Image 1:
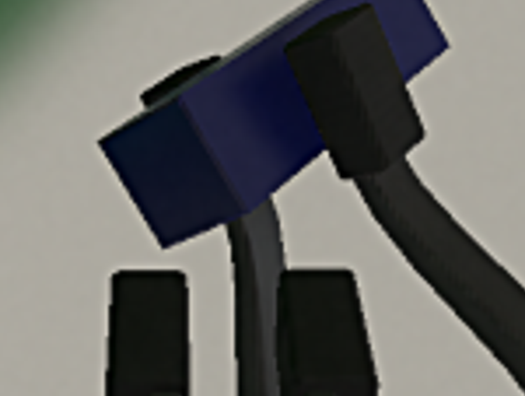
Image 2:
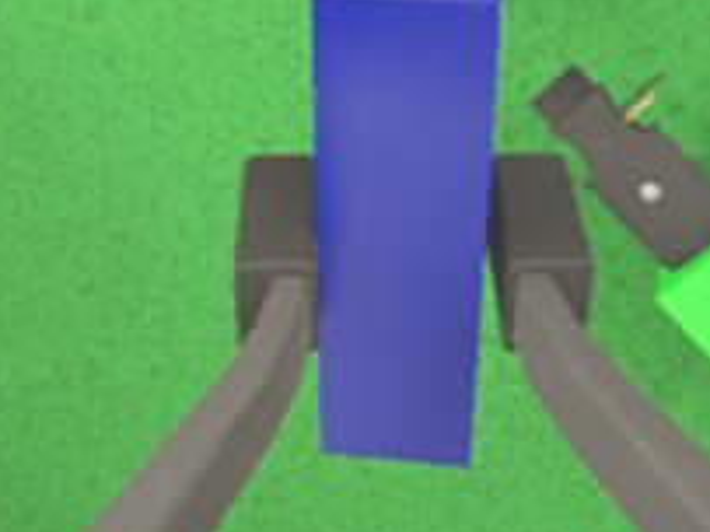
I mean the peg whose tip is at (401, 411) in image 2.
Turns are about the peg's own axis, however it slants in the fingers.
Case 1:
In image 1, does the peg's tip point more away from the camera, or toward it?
toward
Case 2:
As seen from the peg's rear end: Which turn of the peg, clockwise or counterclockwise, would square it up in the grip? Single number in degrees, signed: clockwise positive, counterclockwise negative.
-8
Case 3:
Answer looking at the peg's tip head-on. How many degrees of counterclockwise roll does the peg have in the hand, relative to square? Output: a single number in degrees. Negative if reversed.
8
